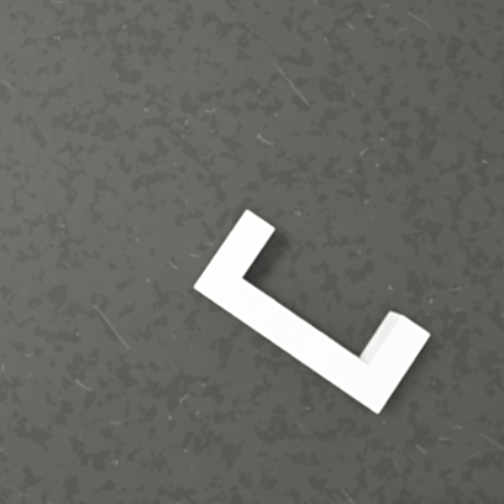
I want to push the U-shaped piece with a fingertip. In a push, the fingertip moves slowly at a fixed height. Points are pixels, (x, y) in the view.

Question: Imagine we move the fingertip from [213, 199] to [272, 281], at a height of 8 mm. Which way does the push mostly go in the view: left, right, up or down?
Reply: down

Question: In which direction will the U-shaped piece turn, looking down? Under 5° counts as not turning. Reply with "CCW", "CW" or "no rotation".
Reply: no rotation
